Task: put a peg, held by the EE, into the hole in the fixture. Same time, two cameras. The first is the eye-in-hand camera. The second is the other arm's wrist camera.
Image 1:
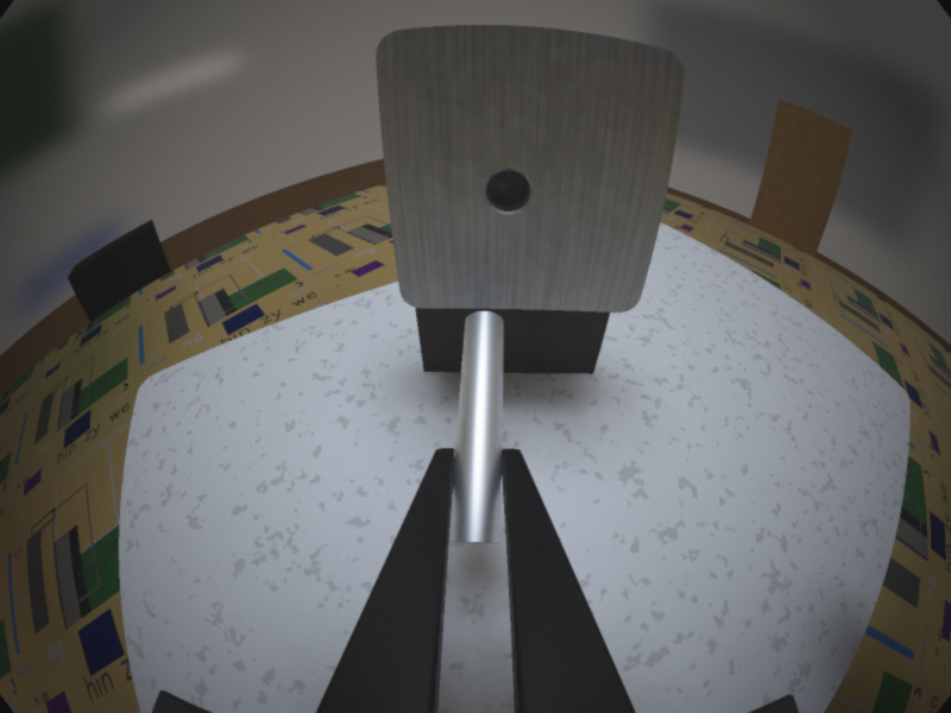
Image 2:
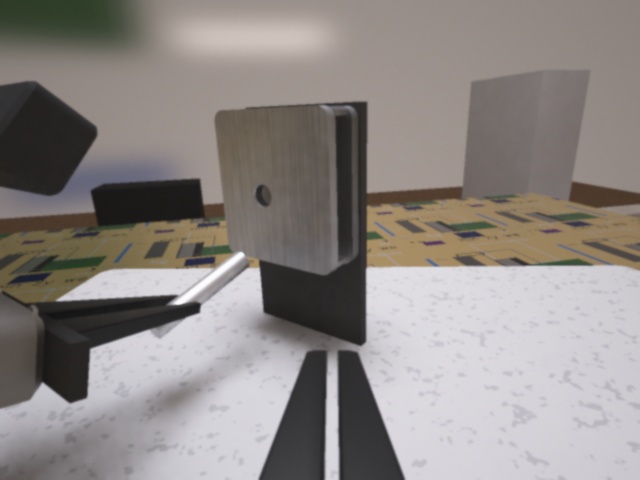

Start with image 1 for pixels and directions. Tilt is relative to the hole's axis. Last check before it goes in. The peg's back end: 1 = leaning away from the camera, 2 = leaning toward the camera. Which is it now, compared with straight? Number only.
1
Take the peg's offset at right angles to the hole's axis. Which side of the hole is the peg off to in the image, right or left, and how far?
Left, 9 mm
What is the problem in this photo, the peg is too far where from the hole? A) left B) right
A
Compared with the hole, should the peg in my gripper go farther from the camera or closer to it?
It should go closer to the camera.
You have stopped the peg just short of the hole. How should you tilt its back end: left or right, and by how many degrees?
Right, 2°
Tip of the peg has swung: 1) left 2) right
2
